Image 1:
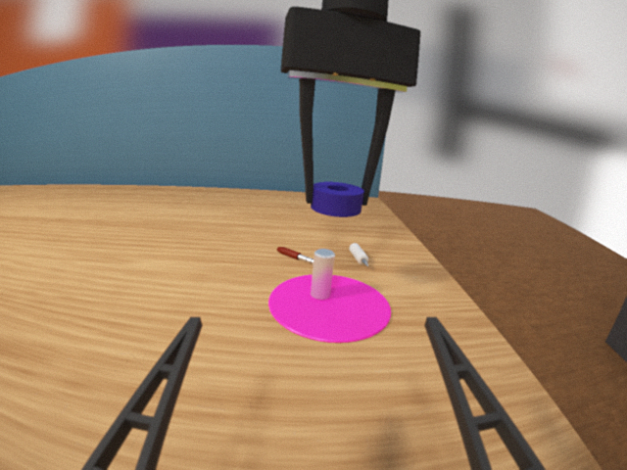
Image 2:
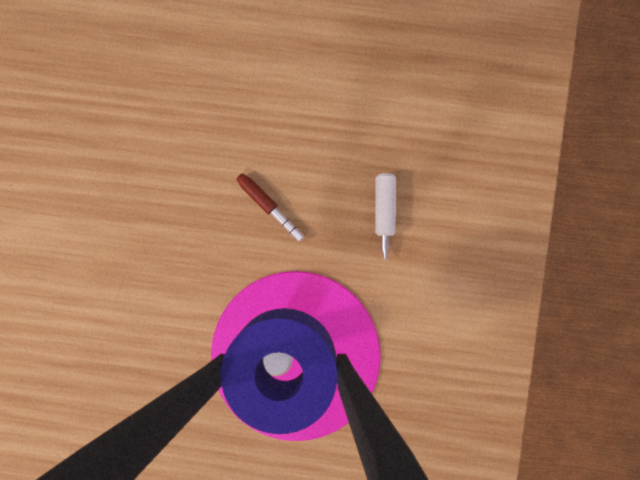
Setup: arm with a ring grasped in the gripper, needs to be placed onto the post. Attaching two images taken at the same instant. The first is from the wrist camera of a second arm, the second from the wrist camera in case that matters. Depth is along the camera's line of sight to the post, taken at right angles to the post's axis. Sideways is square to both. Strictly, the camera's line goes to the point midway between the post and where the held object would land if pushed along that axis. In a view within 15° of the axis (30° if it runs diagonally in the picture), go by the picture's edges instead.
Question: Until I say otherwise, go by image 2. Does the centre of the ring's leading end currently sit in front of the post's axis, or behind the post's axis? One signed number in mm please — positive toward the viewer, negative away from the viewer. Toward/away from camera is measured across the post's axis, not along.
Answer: 16.3
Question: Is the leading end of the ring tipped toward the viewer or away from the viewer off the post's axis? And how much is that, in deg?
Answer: 2° toward
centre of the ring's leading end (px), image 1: (335, 208)
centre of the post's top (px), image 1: (324, 252)
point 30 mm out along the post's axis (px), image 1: (327, 222)
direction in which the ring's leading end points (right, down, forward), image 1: [-0.08, 0.92, 0.38]
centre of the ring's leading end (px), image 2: (284, 359)
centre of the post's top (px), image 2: (275, 360)
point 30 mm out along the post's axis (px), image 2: (266, 379)
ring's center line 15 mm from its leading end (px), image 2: (280, 371)
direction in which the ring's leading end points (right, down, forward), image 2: [0.03, -0.03, 1.00]
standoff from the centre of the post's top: 39.9 mm
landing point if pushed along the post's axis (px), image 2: (292, 337)
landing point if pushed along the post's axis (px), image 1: (331, 246)
